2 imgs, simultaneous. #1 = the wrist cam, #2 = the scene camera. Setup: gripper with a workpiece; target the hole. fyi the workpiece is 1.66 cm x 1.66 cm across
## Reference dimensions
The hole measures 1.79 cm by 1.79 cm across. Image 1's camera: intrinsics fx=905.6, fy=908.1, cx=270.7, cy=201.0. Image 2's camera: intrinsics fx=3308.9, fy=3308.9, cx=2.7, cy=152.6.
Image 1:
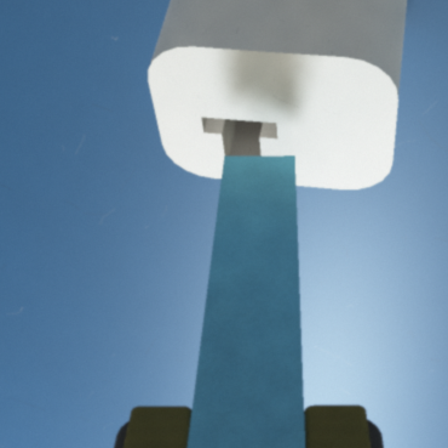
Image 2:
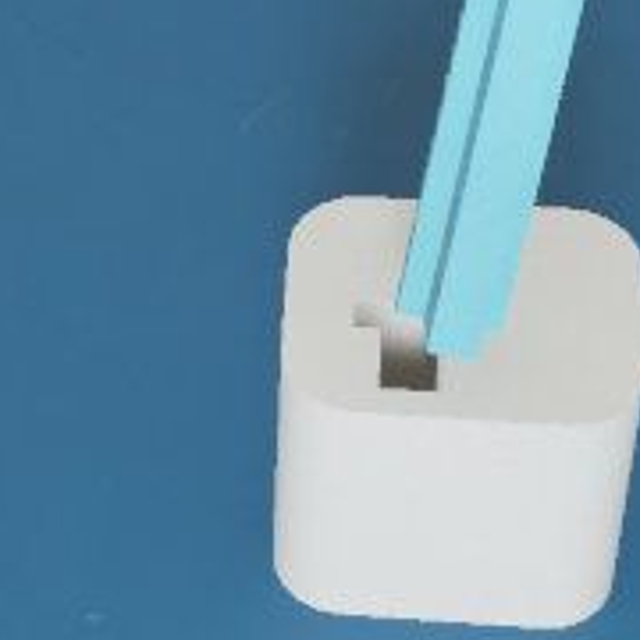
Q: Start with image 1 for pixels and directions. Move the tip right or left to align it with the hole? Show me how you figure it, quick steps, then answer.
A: Tip at (260, 187), hole at (241, 144)
Gap along the axis ≈ 8.7 mm
Pushed straight in, it lands at (265, 159)
Its miss has a component of 26.7 px right
Scale that way ≈ 4.13 px/mm
Offset = 26.7 / 4.13 = 6.5 mm
=> left
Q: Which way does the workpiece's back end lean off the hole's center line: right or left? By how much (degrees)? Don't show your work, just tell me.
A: right, 4 degrees
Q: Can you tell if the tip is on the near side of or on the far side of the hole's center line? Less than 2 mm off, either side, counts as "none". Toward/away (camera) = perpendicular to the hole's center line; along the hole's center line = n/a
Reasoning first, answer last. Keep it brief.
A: Image 1: tip at (260, 187), hole at (241, 144)
Image 2: tip at (450, 334), hole at (410, 346)
Let g be the gap along the axis, d the offset away from image 1's camera, and s the offset to the right in image 1
s ≈ 6.5 mm
In image 1 it looks 8.9 mm out along the axis: 0.78 g + 0.63 d - 0.01 s = 8.9
In image 2 it looks 2.3 mm out along the axis: 0.65 g - 0.75 d - 0.12 s = 2.3
Solving: g = 8.7 mm, d = 3.4 mm
=> far side
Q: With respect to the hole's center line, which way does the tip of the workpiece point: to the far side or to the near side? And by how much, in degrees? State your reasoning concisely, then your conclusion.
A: If it were straight, the workpiece would be seen about 53° from end-on
It's seen about 27° from end-on
Its back end leans 53 - 27 = 26° to the near side, so its tip points to the far side
=> far side, 26 degrees
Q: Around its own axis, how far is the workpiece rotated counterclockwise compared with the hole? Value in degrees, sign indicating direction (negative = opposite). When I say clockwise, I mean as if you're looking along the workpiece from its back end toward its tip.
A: 0
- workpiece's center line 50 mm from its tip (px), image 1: (255, 308)
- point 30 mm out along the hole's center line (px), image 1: (218, 248)
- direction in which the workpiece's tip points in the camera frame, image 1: [0.01, -0.47, 0.88]
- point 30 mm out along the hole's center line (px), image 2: (421, 214)
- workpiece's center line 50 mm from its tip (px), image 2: (522, 29)
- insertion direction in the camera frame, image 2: [0.03, 0.69, 0.72]
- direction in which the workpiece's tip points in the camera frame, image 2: [-0.16, 0.92, 0.36]
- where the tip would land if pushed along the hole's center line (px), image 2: (446, 371)
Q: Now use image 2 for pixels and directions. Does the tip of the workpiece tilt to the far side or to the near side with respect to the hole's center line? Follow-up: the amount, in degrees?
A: near side, 26 degrees
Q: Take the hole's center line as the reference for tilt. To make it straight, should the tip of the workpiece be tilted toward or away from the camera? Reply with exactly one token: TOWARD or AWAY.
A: AWAY
